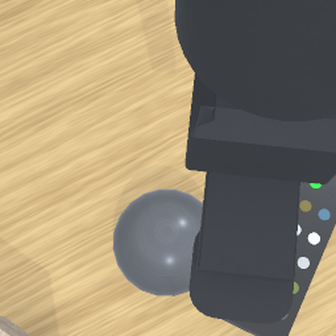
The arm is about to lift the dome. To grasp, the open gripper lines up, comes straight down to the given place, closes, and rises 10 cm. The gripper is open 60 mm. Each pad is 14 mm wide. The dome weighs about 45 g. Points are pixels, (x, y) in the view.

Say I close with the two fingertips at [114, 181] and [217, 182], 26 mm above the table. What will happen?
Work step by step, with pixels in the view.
Way in: clear.
Between the pads: nothing. They close 3 mm short of it.
Answer: The fingers miss it, and close on air.
